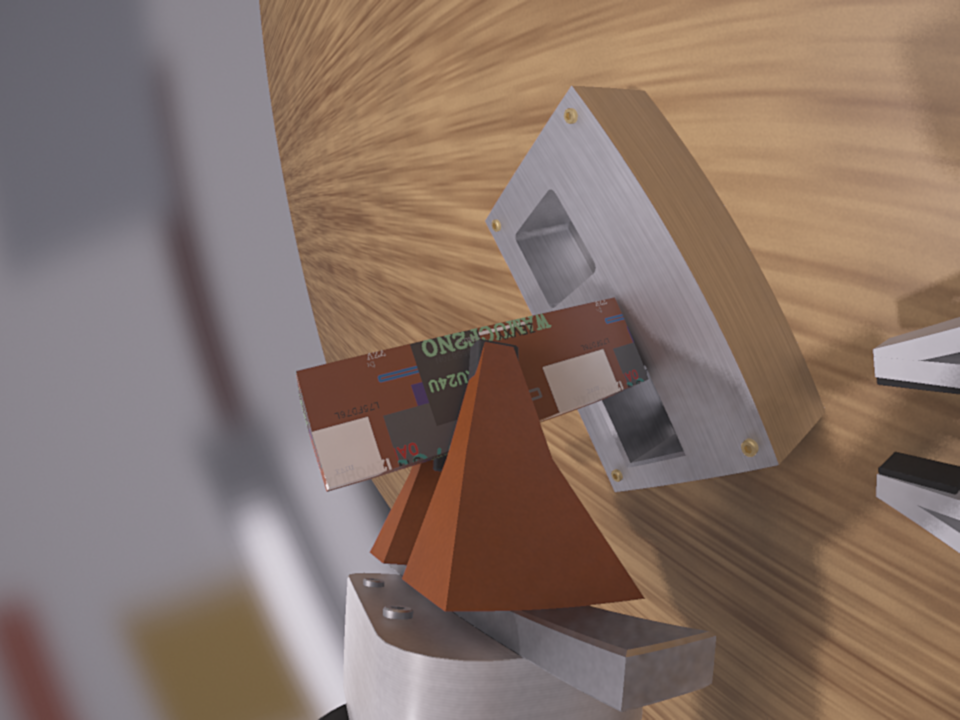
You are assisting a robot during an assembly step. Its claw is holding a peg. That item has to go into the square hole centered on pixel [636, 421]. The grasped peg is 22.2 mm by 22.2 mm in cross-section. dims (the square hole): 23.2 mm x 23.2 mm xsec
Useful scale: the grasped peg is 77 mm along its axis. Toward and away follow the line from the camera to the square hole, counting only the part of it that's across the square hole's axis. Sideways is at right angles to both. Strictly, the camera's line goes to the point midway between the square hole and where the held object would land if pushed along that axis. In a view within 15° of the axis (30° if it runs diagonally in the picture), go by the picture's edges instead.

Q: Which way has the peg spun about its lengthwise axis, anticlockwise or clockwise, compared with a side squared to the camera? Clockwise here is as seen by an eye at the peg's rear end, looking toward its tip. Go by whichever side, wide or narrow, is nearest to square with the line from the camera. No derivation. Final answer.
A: anticlockwise
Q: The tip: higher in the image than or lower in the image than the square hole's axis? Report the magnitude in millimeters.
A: higher, 20.0 mm
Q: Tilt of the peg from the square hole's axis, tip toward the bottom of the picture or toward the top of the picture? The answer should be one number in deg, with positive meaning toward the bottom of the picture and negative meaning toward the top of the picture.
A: 5
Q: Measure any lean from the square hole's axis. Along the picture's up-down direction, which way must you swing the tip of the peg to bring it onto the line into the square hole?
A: Upward
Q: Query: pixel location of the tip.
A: (607, 352)
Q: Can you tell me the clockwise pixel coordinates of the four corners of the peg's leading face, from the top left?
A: (571, 329), (614, 297), (649, 379), (599, 401)
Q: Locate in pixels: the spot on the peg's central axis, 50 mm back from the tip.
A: (431, 404)
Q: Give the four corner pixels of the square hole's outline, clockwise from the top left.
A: (595, 393), (644, 370), (681, 452), (627, 464)
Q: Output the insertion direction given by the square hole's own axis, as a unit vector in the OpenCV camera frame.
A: [0.85, -0.31, 0.43]
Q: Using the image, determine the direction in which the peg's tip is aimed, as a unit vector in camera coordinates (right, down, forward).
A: [0.88, -0.22, 0.41]
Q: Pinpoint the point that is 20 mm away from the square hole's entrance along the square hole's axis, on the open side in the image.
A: (581, 452)
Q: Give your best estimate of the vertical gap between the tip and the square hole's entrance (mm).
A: 1.2 mm
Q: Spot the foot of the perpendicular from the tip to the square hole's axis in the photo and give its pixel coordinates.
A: (633, 422)
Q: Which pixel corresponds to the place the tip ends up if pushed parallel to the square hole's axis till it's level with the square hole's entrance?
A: (610, 350)
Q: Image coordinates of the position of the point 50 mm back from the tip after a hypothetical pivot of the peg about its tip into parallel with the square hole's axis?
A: (438, 423)
